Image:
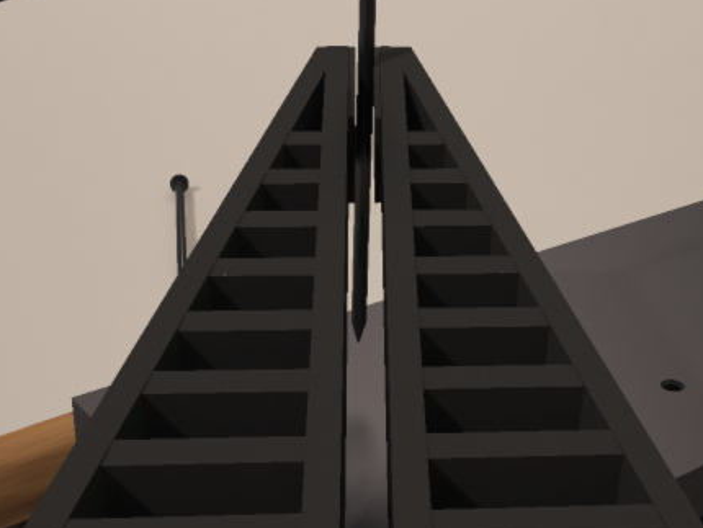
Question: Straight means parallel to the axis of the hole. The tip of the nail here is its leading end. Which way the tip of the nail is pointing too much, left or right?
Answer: It points too much to the left.

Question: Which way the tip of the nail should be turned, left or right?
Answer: It should be turned to the right.

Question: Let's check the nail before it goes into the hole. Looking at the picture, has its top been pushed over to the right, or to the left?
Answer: Right

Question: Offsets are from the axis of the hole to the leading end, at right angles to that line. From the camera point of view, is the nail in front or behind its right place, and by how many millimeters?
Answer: In front, 5.1 mm

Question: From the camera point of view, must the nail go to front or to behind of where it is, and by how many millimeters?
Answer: To behind, 5.1 mm

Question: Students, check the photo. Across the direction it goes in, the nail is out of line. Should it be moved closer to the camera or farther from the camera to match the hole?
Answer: Farther

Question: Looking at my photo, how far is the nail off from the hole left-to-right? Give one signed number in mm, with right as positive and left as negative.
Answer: -41.9 mm

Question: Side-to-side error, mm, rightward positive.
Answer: -41.9 mm

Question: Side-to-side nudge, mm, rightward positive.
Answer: 41.9 mm
